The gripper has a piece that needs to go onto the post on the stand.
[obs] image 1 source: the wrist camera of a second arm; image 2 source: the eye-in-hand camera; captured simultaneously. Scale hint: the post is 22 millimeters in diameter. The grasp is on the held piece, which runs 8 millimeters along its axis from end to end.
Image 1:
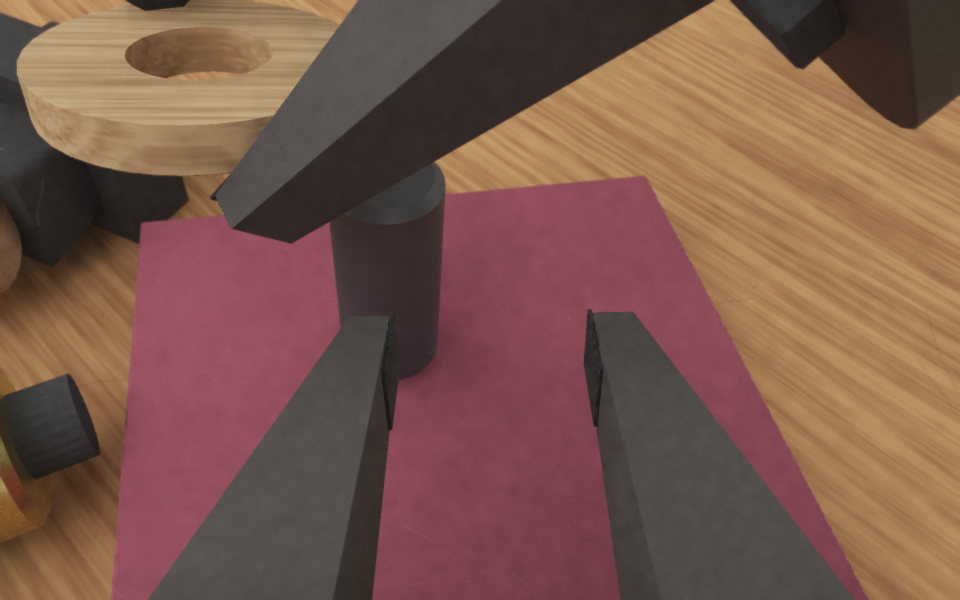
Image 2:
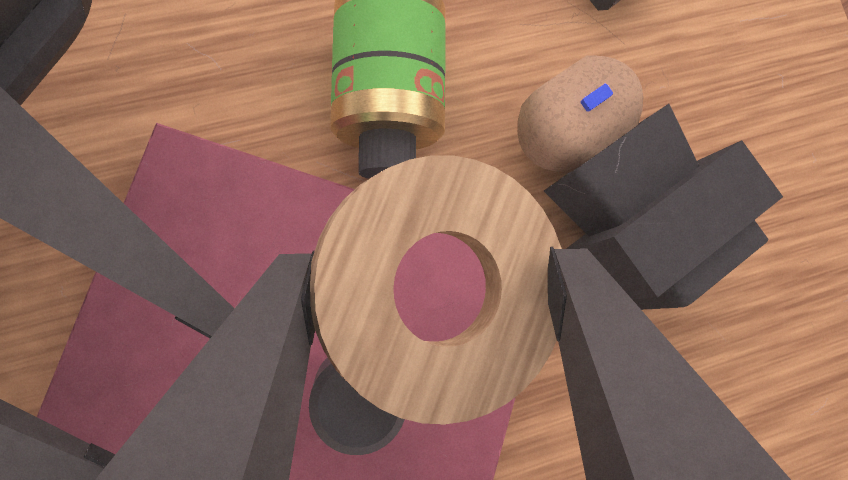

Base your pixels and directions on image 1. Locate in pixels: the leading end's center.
(207, 98)
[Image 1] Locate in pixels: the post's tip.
(385, 174)
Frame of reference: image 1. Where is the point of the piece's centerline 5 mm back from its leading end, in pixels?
(203, 69)
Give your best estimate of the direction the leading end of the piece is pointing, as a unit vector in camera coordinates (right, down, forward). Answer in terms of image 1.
[-0.08, 0.78, 0.62]
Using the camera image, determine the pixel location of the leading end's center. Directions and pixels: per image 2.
(435, 287)
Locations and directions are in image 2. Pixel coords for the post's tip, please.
(359, 405)
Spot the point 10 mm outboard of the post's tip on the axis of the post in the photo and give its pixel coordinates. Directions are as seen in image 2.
(361, 411)
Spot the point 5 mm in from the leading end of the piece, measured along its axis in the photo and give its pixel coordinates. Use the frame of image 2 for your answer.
(444, 288)
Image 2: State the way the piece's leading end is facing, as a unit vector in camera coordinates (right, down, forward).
[-0.31, 0.03, 0.95]
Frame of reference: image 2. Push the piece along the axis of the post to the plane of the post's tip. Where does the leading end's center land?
(425, 290)
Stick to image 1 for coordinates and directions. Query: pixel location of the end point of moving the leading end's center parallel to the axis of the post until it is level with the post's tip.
(222, 163)
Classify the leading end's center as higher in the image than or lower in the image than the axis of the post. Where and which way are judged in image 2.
Higher
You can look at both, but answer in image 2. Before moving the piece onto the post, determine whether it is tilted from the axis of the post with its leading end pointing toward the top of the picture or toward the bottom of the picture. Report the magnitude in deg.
Up, 6°
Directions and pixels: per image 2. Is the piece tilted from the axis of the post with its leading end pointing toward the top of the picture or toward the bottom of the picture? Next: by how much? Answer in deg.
Up, 6°
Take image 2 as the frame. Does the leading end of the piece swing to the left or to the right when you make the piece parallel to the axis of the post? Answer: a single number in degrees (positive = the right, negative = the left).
+10
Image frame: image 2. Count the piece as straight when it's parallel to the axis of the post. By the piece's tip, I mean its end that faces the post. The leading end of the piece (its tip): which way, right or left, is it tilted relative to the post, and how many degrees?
Left, 10°
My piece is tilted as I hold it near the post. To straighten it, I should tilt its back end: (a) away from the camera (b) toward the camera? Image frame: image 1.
b
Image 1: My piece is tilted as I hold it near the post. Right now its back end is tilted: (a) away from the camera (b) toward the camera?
a
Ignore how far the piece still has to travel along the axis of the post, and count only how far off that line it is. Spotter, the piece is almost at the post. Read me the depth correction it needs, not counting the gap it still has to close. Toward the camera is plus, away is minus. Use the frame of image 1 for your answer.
+7.0 mm
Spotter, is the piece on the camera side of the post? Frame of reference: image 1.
No
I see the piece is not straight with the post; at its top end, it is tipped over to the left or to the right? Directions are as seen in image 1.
It is tipped to the right.
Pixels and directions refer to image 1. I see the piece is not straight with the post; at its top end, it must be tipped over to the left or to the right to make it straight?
It must be tipped to the left.
